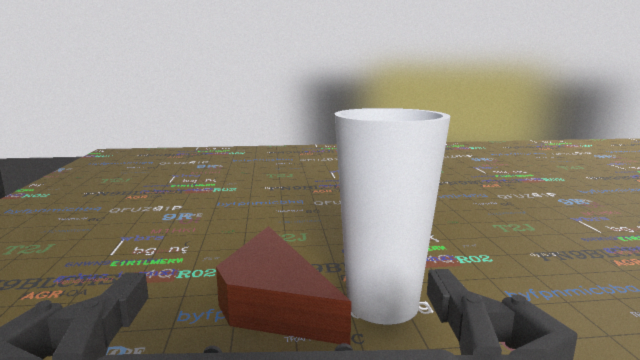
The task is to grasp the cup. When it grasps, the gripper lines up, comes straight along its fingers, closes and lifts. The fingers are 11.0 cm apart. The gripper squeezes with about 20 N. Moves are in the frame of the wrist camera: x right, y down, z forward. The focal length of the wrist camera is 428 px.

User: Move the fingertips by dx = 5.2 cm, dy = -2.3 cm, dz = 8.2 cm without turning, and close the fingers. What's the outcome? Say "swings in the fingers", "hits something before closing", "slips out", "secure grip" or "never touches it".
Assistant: secure grip

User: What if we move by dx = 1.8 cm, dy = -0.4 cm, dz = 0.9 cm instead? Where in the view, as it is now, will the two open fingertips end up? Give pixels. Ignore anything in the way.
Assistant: (200, 270) and (465, 267)

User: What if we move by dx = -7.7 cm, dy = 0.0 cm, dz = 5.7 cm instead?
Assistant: (45, 258) and (256, 256)

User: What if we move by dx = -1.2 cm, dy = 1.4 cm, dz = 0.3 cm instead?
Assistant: (121, 317) and (396, 313)

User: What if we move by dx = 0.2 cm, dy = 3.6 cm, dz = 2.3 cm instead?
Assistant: (173, 352) and (419, 349)

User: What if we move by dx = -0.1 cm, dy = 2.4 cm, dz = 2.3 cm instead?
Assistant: (166, 326) and (412, 323)

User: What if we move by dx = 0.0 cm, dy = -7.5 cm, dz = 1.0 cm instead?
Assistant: (157, 98) and (421, 98)

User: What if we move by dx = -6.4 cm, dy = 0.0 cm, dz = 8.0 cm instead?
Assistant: (92, 251) and (283, 249)

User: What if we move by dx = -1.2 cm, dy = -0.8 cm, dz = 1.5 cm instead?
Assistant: (134, 258) and (391, 255)
